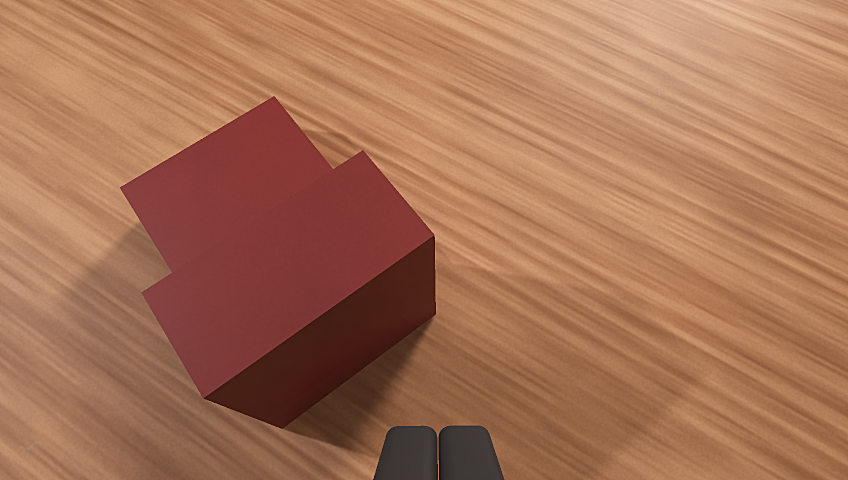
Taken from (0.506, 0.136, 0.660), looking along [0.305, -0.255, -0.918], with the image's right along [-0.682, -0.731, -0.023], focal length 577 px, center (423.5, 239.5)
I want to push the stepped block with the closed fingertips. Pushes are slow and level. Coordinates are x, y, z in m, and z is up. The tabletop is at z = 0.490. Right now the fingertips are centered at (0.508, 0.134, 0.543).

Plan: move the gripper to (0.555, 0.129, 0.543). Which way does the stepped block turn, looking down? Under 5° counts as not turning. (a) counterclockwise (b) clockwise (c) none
c

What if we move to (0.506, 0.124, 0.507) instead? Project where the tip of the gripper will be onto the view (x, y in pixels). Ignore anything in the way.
(474, 451)

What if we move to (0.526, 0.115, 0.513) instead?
(444, 365)
